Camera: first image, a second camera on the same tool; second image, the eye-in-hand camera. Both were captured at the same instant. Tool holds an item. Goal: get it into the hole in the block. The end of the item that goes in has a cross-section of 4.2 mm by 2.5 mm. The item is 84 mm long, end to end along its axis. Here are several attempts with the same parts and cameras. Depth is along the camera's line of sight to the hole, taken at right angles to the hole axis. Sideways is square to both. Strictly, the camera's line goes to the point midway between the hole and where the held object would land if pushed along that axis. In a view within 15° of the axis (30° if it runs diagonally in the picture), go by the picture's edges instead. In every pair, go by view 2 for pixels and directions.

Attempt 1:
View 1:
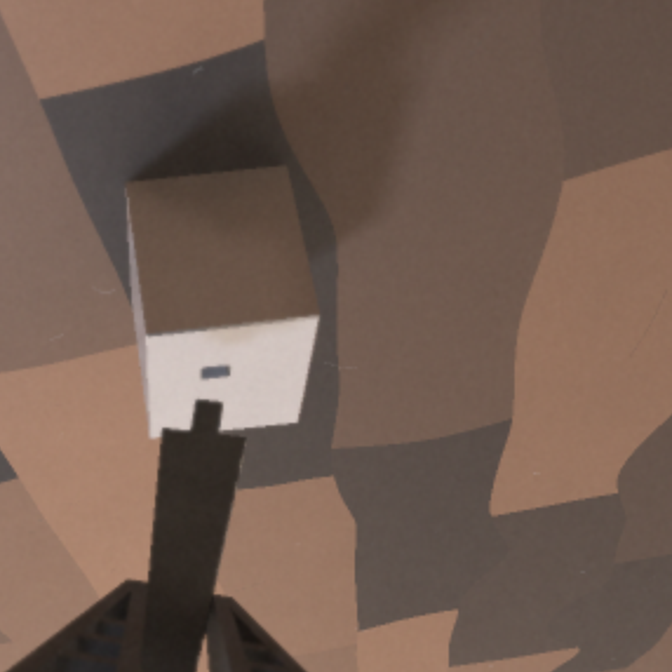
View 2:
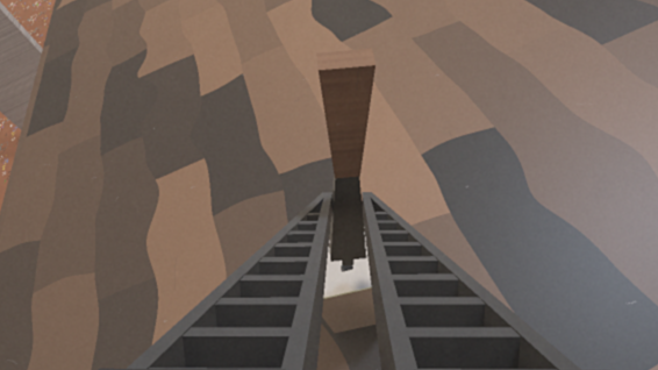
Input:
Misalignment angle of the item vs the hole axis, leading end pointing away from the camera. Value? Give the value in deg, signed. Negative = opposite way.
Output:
8.2

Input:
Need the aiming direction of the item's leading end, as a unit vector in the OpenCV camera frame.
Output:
[0.05, 0.58, 0.81]

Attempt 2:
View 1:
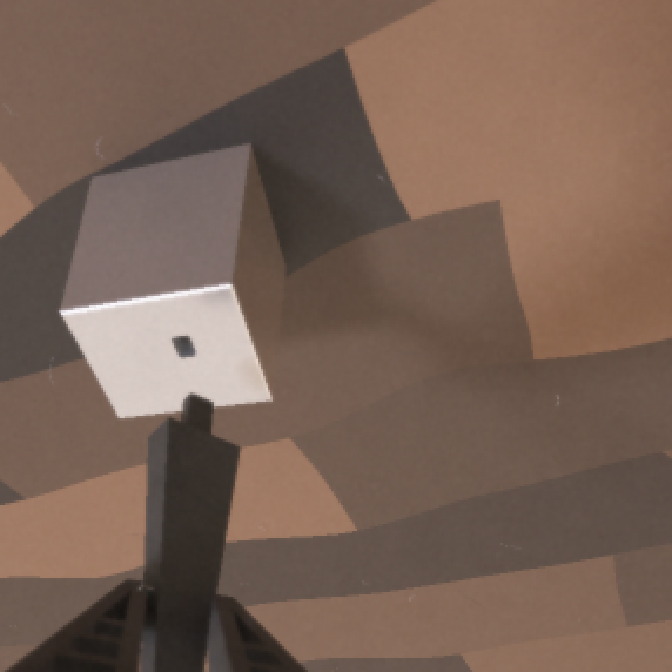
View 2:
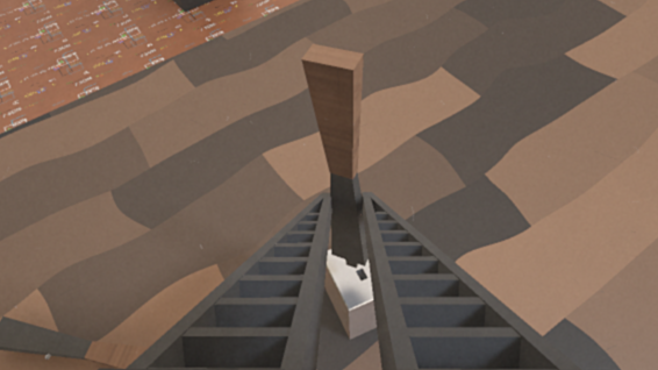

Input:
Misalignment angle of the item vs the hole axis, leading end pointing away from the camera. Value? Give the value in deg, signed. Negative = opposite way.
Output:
-1.3

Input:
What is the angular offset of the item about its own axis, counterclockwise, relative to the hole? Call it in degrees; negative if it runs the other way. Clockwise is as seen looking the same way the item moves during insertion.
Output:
41.7

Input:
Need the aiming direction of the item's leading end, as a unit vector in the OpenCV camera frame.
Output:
[0.10, 0.60, 0.80]

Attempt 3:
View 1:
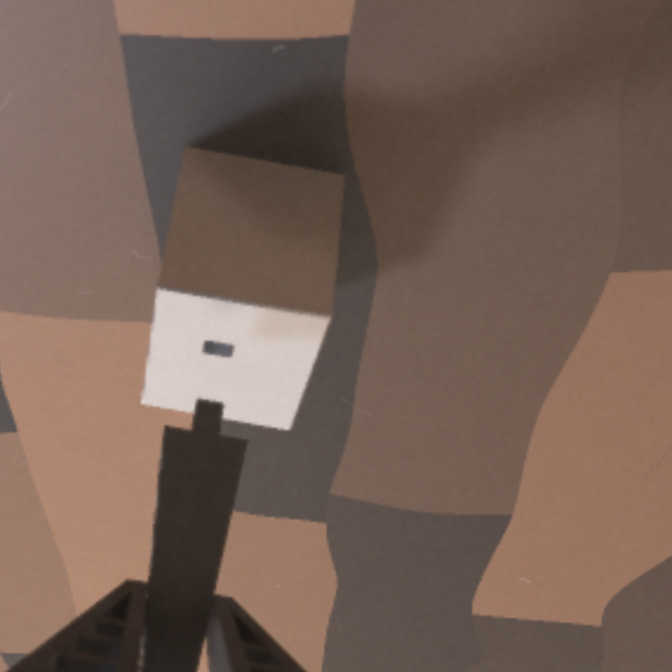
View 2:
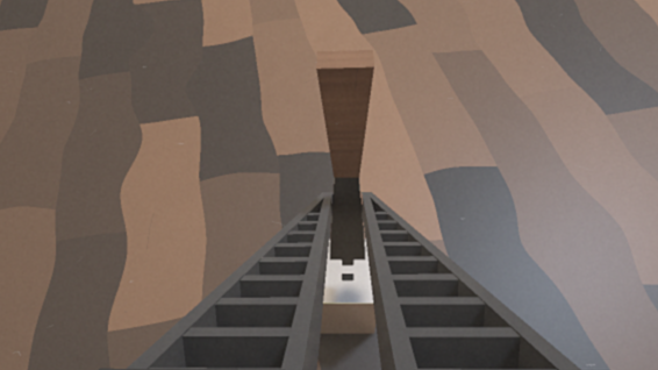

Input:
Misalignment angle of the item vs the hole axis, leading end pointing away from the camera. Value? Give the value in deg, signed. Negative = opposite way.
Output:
-0.1

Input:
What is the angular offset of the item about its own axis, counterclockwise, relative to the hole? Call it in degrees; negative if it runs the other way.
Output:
0.0

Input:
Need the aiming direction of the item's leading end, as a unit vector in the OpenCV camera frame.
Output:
[0.05, 0.58, 0.81]
